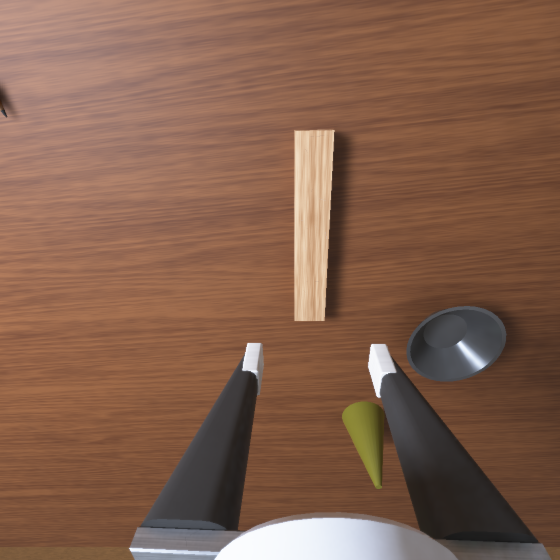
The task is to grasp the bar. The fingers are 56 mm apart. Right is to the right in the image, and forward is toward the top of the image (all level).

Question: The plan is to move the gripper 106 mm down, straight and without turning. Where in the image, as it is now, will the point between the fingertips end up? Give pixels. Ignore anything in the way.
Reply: (308, 269)

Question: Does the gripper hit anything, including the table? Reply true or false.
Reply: false
